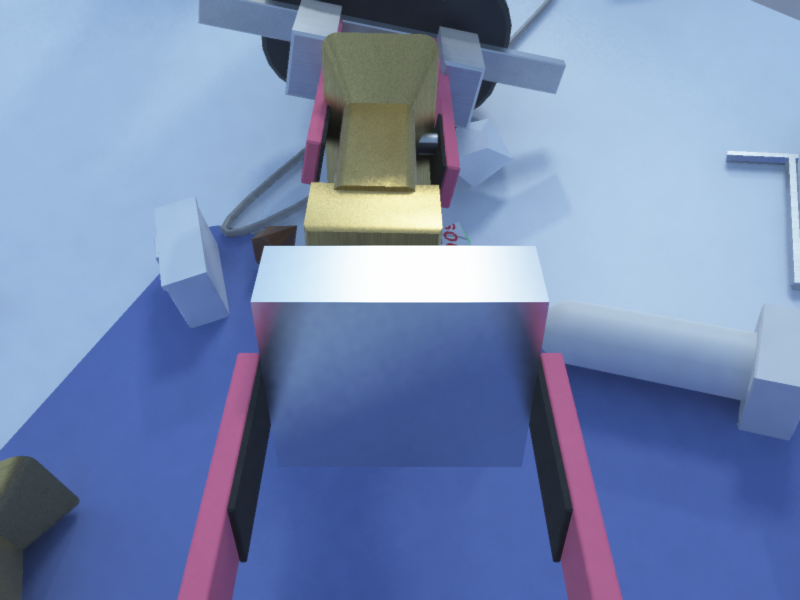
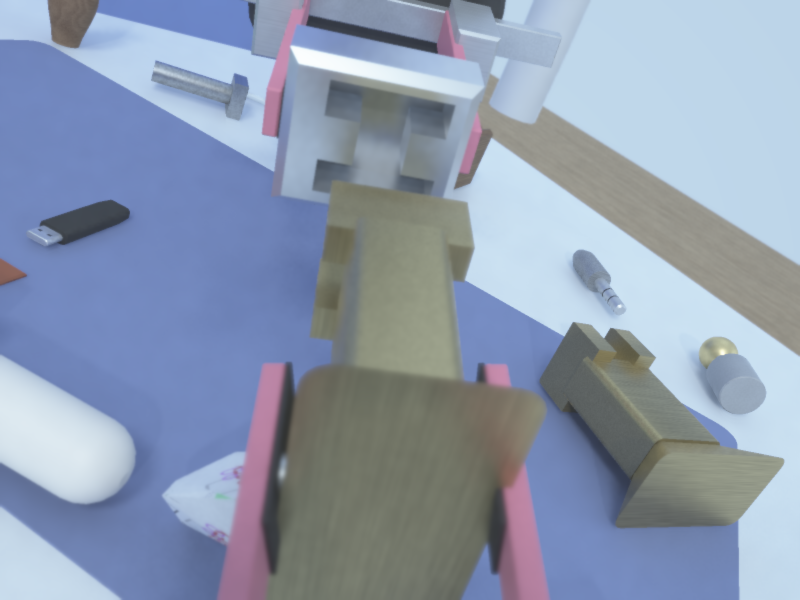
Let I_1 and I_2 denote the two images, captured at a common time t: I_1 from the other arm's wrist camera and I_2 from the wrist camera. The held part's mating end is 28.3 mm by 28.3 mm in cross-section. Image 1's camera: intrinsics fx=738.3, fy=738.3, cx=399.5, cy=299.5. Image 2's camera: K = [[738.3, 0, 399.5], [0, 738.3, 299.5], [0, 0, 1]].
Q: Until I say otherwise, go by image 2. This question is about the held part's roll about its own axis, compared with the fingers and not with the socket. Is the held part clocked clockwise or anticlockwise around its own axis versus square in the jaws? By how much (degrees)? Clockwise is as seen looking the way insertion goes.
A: Clockwise, 10 deg
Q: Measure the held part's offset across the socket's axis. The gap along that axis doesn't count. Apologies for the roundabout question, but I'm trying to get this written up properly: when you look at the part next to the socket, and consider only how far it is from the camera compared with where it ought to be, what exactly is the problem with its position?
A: It's too far from the camera
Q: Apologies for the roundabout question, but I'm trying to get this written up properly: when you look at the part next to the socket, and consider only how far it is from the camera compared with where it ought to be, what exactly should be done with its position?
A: Move it closer to the camera
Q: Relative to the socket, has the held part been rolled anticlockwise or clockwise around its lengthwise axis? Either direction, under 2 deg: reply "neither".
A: neither
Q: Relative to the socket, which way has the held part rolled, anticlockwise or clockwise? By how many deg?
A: Anticlockwise, 1 deg
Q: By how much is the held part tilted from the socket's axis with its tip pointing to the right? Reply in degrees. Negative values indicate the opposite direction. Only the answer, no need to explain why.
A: 0
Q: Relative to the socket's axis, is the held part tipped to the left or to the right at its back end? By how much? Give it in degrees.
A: 0 deg
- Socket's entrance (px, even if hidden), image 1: (388, 323)
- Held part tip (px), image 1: (372, 284)
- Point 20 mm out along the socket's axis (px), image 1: (390, 258)
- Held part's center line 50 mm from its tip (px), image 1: (378, 168)
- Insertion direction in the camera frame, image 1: [0.00, 0.63, -0.77]
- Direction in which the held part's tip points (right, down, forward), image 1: [0.00, 0.63, -0.77]
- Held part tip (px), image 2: (388, 243)
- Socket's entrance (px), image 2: (381, 149)
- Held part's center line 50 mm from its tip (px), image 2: (388, 413)
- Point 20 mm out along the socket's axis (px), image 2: (380, 192)
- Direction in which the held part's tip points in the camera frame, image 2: [-0.01, -0.62, 0.78]
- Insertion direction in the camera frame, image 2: [-0.01, -0.62, 0.78]
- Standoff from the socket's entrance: 24.0 mm
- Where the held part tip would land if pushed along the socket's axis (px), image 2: (388, 188)
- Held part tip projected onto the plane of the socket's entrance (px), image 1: (369, 362)
